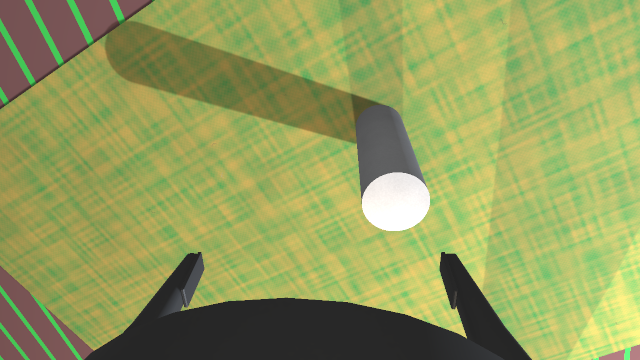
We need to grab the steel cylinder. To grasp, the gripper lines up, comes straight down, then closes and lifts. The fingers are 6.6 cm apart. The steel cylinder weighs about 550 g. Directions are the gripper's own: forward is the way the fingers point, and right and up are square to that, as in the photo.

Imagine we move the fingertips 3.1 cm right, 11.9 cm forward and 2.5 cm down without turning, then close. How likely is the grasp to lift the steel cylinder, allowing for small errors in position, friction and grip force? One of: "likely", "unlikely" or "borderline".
likely

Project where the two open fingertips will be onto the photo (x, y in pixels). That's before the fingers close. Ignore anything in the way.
[326, 161] and [449, 160]

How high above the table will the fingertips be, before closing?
5.2 cm
